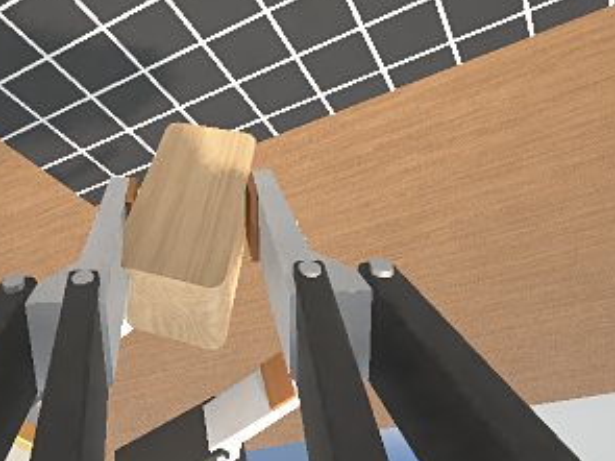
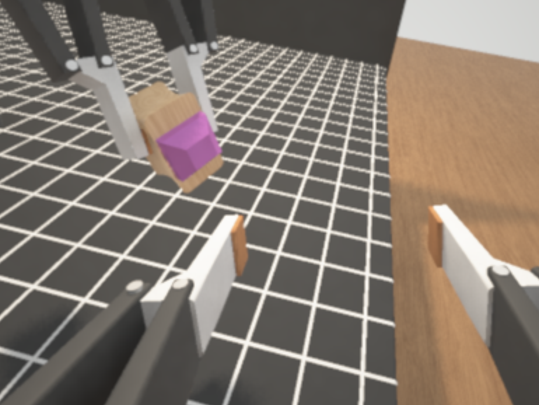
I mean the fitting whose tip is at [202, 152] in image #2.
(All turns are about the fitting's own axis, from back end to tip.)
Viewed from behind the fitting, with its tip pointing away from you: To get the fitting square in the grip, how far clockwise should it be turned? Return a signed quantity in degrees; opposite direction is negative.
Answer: -17

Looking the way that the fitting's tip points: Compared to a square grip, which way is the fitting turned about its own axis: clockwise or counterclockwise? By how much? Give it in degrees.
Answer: Clockwise, 17°

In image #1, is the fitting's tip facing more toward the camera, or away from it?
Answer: Away

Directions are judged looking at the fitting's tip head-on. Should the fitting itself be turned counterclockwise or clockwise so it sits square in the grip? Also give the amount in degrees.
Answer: Clockwise, 17°

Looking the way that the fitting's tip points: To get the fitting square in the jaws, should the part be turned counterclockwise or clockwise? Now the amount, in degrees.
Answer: Counterclockwise, 17°
